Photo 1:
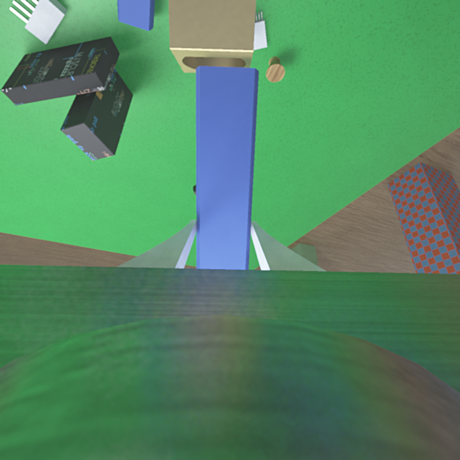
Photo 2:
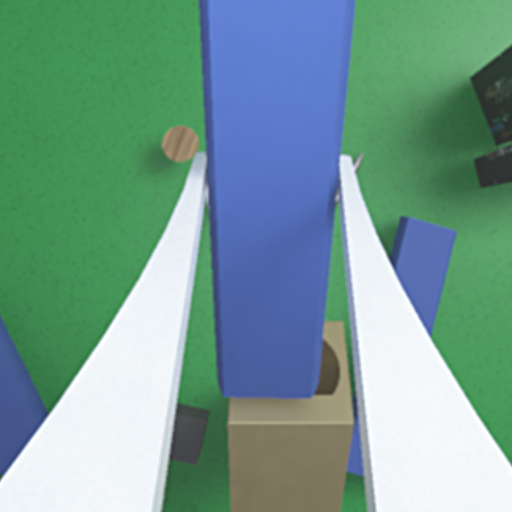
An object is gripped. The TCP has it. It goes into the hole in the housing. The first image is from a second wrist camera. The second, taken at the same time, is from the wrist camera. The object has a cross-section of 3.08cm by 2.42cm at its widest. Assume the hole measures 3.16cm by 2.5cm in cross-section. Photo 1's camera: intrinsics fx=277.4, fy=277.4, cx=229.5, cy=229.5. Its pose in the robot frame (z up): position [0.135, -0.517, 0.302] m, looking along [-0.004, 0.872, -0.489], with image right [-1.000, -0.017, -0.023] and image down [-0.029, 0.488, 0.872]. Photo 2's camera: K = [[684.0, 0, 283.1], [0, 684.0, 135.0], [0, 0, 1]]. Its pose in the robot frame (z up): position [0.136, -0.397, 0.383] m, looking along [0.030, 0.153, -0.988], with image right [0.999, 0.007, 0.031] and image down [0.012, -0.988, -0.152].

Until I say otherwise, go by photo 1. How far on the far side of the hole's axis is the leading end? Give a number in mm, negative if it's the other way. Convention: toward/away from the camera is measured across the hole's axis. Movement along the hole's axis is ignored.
-4.8

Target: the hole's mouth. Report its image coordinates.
[214, 63]

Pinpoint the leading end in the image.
[227, 72]

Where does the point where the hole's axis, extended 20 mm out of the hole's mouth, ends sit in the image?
[213, 106]

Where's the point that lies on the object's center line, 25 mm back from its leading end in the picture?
[226, 126]

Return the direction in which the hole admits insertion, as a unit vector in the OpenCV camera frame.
[0.03, -0.96, -0.27]

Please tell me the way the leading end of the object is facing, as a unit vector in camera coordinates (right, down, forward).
[0.03, -0.96, -0.28]

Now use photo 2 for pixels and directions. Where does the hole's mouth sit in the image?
[289, 368]

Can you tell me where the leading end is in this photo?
[268, 371]

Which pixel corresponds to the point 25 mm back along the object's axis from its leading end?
[269, 317]

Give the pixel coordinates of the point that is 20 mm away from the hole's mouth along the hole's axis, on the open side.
[291, 327]

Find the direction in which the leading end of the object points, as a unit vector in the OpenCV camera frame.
[-0.03, 0.81, 0.59]

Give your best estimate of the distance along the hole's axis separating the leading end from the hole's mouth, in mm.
4.9 mm

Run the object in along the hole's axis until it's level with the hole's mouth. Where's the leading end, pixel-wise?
[267, 381]

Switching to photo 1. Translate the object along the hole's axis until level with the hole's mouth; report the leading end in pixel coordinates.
[227, 60]
